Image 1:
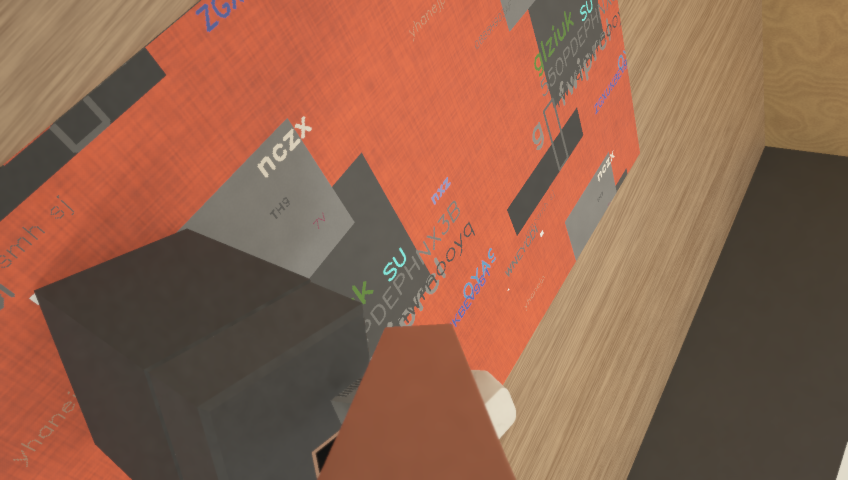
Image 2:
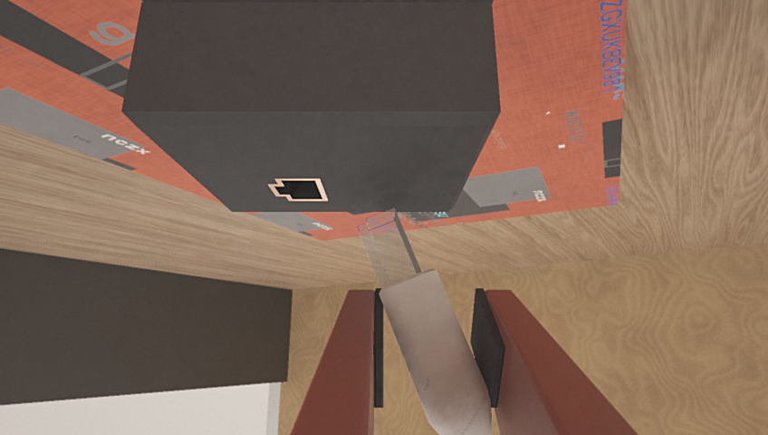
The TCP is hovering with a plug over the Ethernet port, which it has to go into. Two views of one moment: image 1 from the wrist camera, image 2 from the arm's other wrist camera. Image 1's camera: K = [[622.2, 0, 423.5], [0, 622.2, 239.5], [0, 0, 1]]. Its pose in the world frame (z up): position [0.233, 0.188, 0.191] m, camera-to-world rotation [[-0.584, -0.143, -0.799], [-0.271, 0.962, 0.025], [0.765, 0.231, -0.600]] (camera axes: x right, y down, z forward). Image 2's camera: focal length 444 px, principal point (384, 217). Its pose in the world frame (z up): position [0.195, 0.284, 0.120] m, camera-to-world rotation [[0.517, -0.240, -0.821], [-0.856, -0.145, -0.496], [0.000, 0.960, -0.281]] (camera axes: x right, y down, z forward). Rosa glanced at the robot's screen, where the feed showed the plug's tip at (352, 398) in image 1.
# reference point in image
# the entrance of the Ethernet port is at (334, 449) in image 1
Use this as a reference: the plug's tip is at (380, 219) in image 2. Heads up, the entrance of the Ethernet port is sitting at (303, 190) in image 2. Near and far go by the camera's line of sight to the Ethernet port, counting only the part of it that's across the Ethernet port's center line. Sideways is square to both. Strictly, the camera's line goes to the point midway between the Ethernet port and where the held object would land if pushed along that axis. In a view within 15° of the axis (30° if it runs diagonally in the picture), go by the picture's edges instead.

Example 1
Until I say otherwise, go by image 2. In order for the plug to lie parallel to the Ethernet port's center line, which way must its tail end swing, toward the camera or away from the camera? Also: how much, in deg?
Away, 2°

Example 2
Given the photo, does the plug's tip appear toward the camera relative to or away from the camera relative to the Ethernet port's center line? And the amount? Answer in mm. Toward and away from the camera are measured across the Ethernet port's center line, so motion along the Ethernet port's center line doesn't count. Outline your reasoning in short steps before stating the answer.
Image 2: tip at (380, 219), Ethernet port at (303, 190)
Image 1: tip at (352, 398), Ethernet port at (334, 449)
Let g be the gap along the axis, d the offset away from image 2's camera, and s the offset to the right in image 2
s ≈ 17.1 mm
In image 2 it looks 5.4 mm out along the axis: 0.94 g + 0.33 d - 0.03 s = 5.4
In image 1 it looks -12.2 mm across the axis (down is positive): -0.79 d - 0.61 s = -12.2
Solving: g = 5.5 mm, d = 2.2 mm
Final answer: Away, 2.2 mm

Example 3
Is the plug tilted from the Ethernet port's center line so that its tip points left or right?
Left

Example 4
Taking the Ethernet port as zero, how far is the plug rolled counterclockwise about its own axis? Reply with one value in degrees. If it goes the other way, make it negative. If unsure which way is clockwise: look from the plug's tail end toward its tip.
2
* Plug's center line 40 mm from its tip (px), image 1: (470, 412)
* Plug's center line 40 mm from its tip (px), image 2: (454, 400)
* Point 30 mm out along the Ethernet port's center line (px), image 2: (295, 333)
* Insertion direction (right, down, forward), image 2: [0.00, -0.96, 0.28]
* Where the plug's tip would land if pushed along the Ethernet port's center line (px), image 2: (380, 196)
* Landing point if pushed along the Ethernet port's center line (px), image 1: (337, 390)

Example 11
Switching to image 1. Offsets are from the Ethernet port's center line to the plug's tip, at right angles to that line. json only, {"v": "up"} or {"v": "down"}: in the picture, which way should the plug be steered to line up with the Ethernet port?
{"v": "down"}

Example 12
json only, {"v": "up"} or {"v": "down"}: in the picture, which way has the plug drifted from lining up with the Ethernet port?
{"v": "up"}
